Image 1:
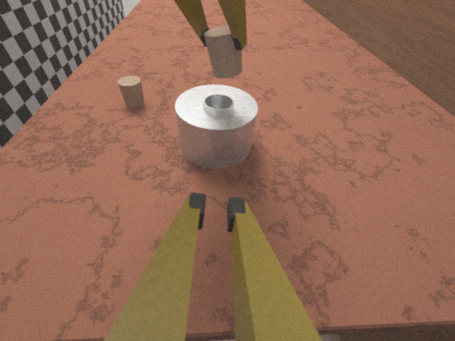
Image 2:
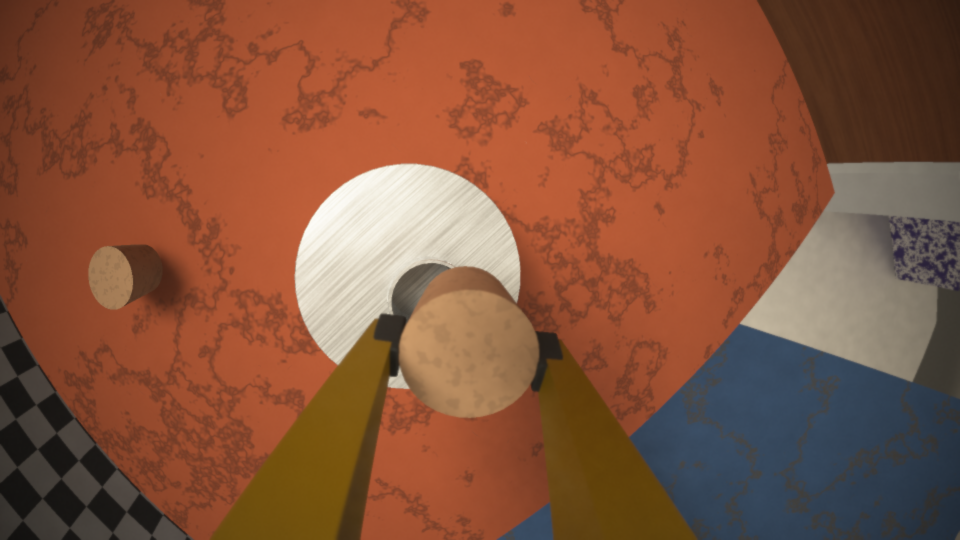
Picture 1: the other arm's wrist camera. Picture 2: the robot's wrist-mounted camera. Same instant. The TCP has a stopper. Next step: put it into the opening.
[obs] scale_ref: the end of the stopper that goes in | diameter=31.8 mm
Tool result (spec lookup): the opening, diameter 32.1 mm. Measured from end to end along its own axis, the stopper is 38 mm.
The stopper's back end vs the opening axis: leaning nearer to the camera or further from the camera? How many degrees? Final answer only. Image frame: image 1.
3° further
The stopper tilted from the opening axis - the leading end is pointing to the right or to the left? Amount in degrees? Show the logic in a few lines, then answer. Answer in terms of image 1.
Leading end at (227, 72)
30 mm back along its center line: (223, 40)
If it were straight, that would be at (229, 40)
The difference has a component of 6.3 px to the left
At about 1.07 px/mm, that's 6.3 / 1.07 = 5.9 mm
Its back end leans asin(5.9 / 30) = 11° that way, so its leading end points to the right
Final answer: 11° right
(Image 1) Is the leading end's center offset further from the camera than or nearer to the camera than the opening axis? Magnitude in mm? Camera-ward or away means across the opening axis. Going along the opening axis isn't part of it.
0.1 mm nearer
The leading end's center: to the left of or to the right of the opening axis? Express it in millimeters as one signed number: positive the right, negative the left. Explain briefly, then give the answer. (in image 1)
Leading end at (227, 72), opening at (218, 101)
Gap along the axis ≈ 33.9 mm
Pushed straight in, it lands at (226, 101)
Its miss has a component of 7.2 px to the right
Scale that way ≈ 0.88 px/mm
Offset = 7.2 / 0.88 = 8.2 mm
Final answer: 8.2
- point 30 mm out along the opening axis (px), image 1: (219, 75)
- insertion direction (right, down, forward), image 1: [-0.05, 0.69, 0.72]
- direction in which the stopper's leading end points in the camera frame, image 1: [0.15, 0.72, 0.68]
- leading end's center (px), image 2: (465, 310)
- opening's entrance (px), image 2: (430, 302)
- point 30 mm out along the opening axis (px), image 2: (442, 321)
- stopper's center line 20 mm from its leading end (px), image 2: (467, 331)
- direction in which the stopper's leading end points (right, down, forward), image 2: [-0.06, -0.20, 0.98]
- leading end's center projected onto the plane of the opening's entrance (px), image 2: (447, 291)
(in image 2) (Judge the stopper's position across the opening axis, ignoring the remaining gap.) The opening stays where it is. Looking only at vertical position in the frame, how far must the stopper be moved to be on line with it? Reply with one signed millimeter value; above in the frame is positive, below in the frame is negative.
-4.3 mm
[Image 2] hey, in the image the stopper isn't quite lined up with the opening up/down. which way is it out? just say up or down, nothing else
up
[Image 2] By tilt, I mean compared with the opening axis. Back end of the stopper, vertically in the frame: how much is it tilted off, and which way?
4°, down
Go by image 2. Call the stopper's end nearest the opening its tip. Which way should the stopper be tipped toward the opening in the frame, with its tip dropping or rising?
dropping
